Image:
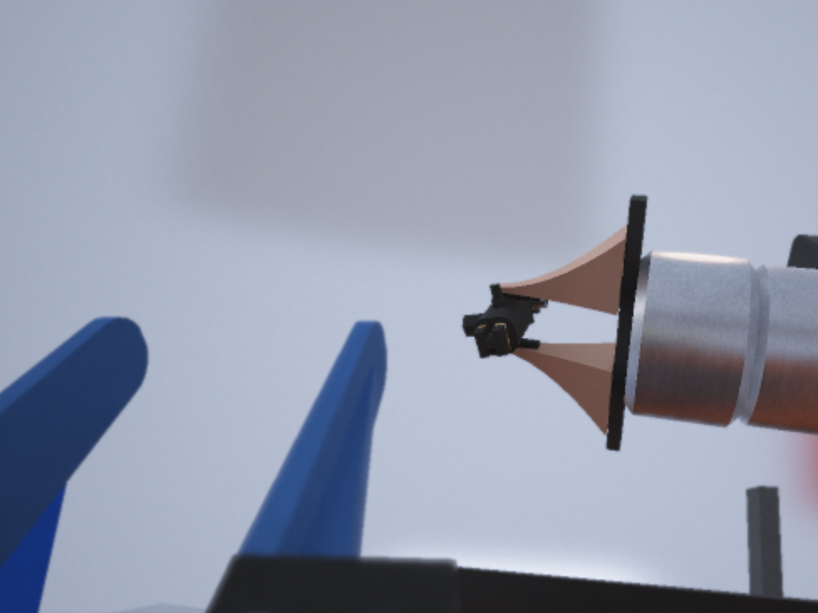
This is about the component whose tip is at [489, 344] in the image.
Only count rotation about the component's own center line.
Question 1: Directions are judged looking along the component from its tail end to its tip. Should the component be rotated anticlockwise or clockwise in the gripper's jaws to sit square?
anticlockwise
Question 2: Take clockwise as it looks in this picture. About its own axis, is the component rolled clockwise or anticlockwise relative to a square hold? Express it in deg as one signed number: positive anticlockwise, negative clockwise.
13
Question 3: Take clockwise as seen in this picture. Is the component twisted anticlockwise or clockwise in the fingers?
anticlockwise
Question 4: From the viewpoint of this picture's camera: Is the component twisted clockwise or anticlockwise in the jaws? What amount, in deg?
anticlockwise, 13°
